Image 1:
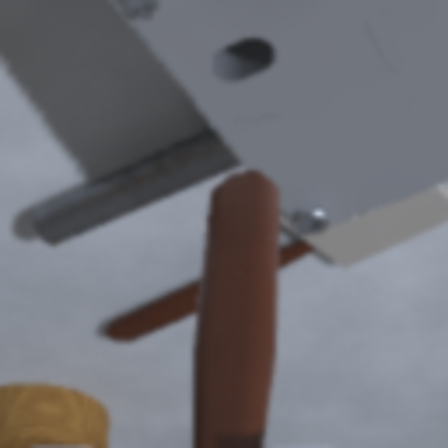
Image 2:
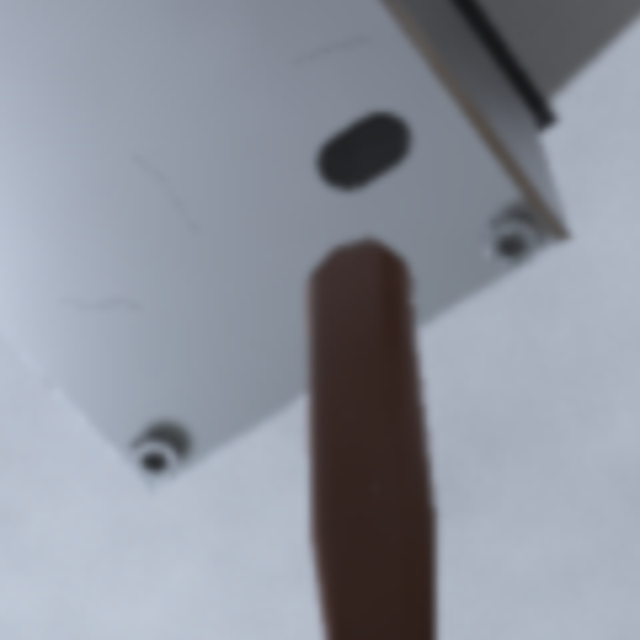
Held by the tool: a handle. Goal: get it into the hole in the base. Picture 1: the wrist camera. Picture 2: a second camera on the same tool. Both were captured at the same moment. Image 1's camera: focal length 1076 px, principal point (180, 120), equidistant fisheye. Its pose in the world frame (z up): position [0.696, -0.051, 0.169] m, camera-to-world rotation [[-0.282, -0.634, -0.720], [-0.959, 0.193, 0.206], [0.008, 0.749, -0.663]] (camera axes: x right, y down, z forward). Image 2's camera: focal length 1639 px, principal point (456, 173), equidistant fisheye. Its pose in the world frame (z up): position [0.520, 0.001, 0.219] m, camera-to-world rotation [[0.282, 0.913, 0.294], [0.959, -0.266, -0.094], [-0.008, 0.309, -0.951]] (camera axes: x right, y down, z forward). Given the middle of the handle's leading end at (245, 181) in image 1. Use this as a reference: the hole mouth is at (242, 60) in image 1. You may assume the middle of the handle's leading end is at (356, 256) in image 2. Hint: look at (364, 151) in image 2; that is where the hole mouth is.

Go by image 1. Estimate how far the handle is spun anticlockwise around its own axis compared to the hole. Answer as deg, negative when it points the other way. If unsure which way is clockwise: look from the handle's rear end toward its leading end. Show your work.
Across its leading end, its midline runs from (225, 185) to (265, 177)
Matched to the hole, that would run from (227, 189) to (263, 173)
So it's rolled about 17° clockwise
Answer: -17
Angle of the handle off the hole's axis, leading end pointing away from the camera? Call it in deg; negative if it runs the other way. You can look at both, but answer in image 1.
8
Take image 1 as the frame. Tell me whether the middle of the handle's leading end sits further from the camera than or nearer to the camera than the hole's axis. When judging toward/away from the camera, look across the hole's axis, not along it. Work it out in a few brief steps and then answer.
Image 1: leading end at (245, 181), hole at (242, 60)
Image 2: leading end at (356, 256), hole at (364, 151)
Let g be the gap along the axis, d the offset away from image 1's camera, and s the offset to the right in image 1
s ≈ 1.8 mm
In image 1 it looks 18.3 mm out along the axis: 0.6 g + 0.8 d - 0.01 s = 18.3
In image 2 it looks 10.2 mm out along the axis: 0.43 g - 0.9 d - 0.06 s = 10.2
Solving: g = 28.0 mm, d = 1.9 mm
Answer: Further
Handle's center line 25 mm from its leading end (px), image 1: (238, 289)
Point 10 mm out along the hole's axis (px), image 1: (239, 96)
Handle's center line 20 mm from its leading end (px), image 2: (364, 392)
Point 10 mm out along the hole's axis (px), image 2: (367, 191)
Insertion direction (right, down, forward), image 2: [-0.09, -0.44, 0.89]
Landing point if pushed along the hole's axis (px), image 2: (348, 137)
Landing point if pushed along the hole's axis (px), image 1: (252, 69)
